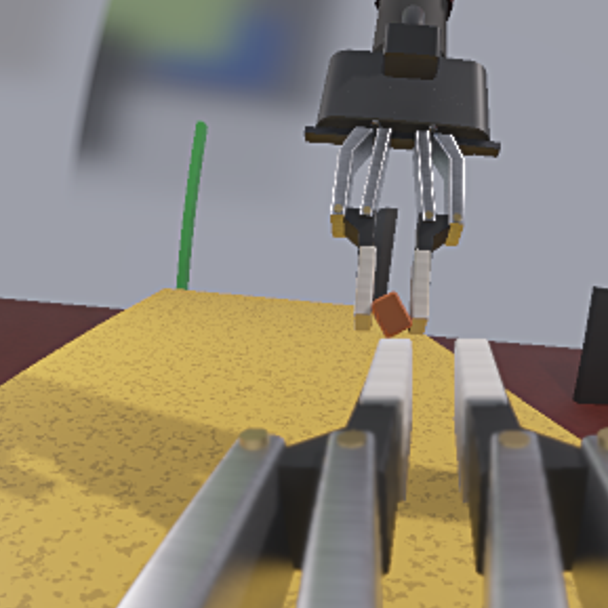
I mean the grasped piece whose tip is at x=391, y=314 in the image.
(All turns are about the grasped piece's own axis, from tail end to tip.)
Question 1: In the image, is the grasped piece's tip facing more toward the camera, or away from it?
toward
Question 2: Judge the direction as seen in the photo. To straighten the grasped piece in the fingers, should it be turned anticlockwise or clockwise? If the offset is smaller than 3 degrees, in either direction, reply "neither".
clockwise
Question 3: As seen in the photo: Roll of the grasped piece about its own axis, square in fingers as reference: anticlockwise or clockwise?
anticlockwise
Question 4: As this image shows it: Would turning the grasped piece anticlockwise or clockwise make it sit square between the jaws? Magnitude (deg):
clockwise, 31 degrees
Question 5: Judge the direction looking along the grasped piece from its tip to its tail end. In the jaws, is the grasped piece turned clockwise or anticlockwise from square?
anticlockwise
